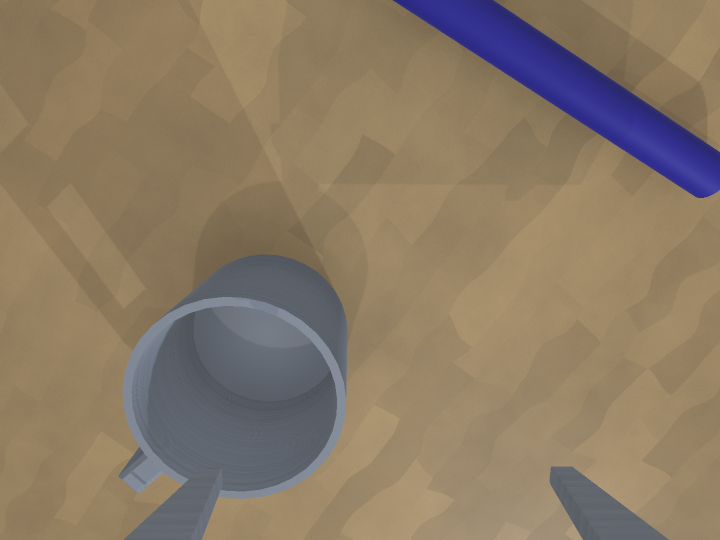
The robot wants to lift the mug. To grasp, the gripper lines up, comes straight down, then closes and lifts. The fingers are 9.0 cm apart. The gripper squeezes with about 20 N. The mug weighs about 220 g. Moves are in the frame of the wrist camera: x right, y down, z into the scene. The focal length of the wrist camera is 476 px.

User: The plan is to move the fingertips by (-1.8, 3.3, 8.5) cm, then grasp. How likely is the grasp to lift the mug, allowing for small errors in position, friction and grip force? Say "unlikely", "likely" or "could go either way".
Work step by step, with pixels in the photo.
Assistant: Open fingertips: (236, 466) and (435, 465)
Their height above the table: 5.9 cm
Way in: a finger hits the mug at (225, 498).
Answer: unlikely

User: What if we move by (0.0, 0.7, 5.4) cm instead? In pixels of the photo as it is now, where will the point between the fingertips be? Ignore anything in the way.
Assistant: (379, 432)
